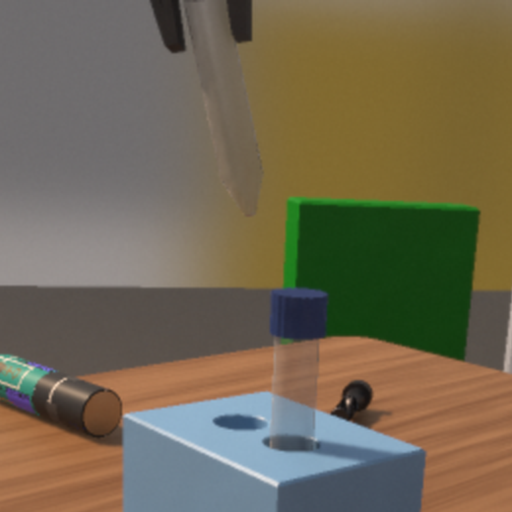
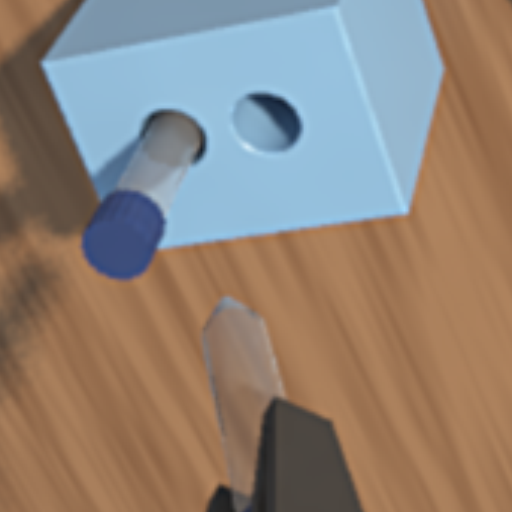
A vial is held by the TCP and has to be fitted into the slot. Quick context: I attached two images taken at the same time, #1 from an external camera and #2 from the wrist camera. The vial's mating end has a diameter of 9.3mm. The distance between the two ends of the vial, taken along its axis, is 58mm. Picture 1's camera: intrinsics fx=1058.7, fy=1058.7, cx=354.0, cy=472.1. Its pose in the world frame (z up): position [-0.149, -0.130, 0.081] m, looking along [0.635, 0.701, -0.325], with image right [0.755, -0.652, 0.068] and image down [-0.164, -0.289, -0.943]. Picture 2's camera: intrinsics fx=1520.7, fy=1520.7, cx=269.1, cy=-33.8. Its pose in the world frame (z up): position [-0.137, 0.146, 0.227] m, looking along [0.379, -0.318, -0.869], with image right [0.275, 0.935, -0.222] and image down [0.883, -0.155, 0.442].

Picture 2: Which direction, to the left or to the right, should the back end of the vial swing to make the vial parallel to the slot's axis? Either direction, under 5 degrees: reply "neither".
Left
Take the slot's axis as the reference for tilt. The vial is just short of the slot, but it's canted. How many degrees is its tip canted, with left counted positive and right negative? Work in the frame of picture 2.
+18°
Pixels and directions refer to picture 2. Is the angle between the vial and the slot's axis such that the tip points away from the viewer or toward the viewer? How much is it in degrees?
14 degrees away
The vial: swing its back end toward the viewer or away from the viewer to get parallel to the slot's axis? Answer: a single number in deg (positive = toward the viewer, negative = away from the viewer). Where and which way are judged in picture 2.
-14
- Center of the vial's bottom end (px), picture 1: (250, 215)
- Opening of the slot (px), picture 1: (241, 422)
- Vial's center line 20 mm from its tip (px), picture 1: (231, 123)
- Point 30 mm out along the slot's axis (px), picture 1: (246, 289)
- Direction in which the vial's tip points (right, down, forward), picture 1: [0.20, 0.98, 0.04]
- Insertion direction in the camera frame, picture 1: [-0.07, 0.94, 0.33]
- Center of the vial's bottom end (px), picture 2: (226, 304)
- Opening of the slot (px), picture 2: (265, 124)
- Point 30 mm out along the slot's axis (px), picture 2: (222, 227)
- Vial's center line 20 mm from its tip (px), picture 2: (245, 384)
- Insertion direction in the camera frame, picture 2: [0.22, -0.44, 0.87]
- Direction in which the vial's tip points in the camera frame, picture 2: [-0.16, -0.33, 0.93]
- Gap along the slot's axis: 45 mm
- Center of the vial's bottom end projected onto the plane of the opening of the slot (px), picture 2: (291, 136)
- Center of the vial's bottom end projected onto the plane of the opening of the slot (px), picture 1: (243, 415)
